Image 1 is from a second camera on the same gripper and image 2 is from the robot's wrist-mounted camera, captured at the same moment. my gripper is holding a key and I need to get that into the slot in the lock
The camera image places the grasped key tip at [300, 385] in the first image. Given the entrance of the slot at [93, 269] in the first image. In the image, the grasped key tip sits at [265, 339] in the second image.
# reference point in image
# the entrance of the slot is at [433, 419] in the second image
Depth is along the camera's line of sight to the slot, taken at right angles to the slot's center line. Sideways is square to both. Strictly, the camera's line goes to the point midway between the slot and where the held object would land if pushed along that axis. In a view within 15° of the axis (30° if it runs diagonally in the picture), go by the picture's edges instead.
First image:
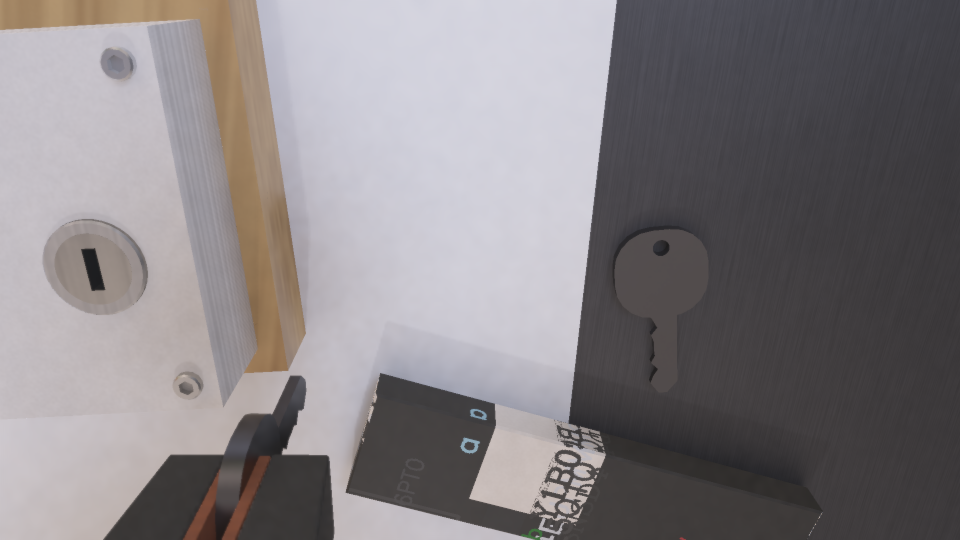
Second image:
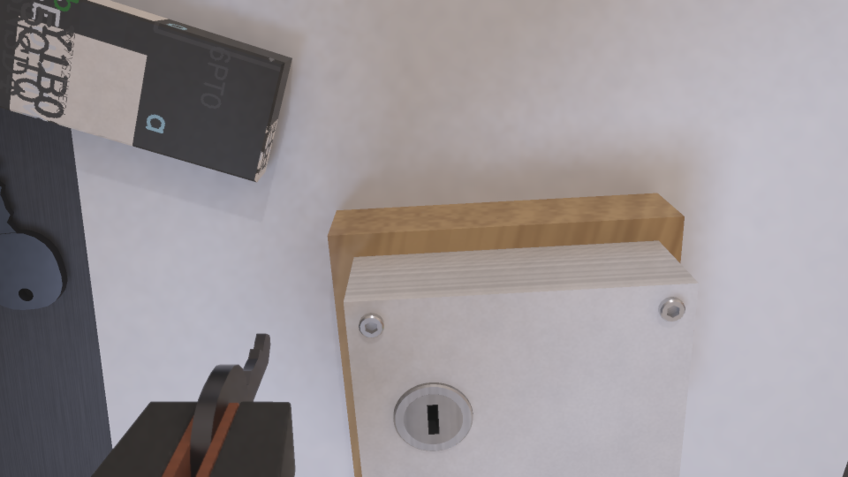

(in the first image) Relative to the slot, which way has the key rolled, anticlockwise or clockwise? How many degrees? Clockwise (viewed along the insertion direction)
clockwise, 4 deg
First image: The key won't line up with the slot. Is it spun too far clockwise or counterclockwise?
It's spun 4° too far clockwise.
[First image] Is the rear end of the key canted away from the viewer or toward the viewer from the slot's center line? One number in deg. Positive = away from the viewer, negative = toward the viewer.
0
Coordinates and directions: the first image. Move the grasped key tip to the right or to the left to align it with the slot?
left
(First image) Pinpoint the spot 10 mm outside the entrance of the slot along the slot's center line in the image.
[64, 291]
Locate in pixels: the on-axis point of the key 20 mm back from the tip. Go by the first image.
[274, 447]
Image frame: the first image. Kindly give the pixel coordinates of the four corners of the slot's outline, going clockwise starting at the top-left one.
[81, 248], [95, 248], [105, 290], [91, 290]
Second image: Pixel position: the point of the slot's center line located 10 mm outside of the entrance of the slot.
[434, 448]
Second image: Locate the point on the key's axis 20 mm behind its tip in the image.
[242, 394]
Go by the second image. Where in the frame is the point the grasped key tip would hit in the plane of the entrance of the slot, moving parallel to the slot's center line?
[268, 333]
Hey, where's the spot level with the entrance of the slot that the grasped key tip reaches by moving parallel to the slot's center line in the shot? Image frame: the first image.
[303, 378]
